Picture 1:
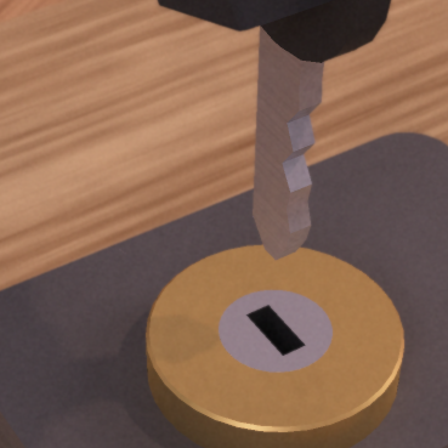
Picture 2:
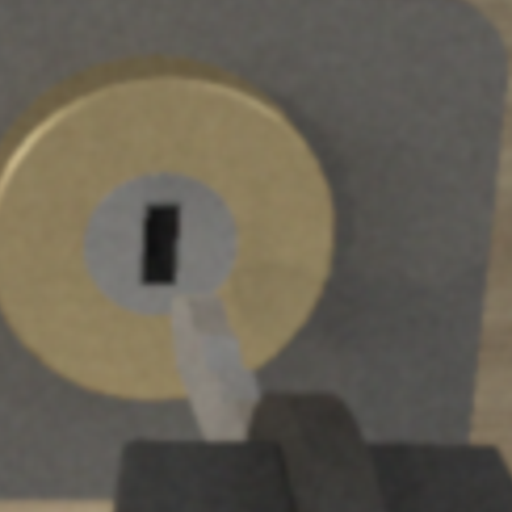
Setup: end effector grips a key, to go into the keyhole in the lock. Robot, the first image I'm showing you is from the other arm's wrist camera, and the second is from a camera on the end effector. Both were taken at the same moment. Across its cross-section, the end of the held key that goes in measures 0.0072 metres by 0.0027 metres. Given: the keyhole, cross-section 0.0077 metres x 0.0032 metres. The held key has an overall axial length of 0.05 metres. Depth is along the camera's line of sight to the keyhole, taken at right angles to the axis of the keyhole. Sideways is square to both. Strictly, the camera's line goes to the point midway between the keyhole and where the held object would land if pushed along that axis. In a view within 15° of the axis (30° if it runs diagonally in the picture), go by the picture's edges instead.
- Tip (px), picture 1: (280, 250)
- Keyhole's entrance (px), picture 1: (275, 330)
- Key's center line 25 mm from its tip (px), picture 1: (291, 54)
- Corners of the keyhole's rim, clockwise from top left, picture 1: (245, 315), (268, 305), (305, 345), (282, 356)
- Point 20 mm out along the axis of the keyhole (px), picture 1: (283, 197)
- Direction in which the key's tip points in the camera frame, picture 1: [-0.04, 0.65, 0.76]
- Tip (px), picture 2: (189, 308)
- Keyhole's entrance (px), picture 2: (160, 244)
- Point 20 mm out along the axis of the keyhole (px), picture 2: (207, 352)
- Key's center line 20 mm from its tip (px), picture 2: (244, 435)
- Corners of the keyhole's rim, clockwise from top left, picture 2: (144, 202), (181, 202), (176, 286), (139, 285)
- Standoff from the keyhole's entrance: 12.5 mm
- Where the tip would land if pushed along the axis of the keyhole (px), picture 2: (160, 244)
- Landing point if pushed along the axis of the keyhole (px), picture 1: (275, 330)
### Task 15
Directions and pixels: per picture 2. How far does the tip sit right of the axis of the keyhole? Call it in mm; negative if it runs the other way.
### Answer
0.0
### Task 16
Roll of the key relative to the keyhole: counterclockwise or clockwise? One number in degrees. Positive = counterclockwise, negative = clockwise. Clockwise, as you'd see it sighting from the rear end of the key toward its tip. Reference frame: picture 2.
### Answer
0
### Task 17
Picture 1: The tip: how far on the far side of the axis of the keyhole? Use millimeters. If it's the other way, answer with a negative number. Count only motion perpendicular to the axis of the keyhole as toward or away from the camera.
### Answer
0.0
